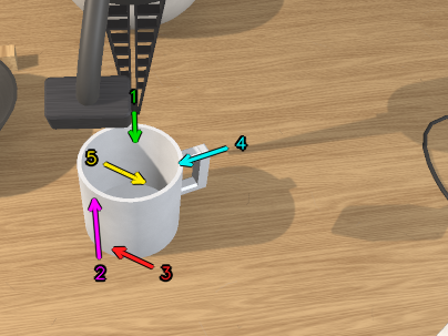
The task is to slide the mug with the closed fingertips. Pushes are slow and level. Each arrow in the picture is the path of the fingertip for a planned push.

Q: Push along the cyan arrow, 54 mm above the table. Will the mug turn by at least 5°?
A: No.
